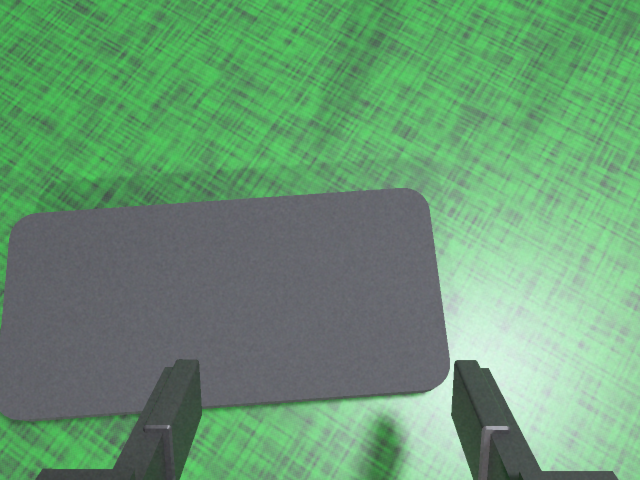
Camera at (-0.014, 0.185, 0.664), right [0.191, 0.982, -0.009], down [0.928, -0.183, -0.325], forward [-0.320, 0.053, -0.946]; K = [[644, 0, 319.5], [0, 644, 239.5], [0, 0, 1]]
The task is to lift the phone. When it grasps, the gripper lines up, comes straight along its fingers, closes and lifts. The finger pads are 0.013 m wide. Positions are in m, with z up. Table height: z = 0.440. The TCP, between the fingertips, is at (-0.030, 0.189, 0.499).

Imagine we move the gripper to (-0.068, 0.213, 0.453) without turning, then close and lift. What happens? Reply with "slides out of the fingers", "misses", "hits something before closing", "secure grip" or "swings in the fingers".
hits something before closing

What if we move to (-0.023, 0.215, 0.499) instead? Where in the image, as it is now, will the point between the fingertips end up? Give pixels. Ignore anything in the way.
(437, 395)

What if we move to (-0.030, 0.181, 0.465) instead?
(301, 405)

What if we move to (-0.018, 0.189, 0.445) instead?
(333, 443)

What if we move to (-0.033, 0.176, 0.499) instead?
(274, 387)

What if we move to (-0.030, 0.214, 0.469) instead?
(409, 382)

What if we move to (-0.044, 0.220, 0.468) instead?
(418, 333)
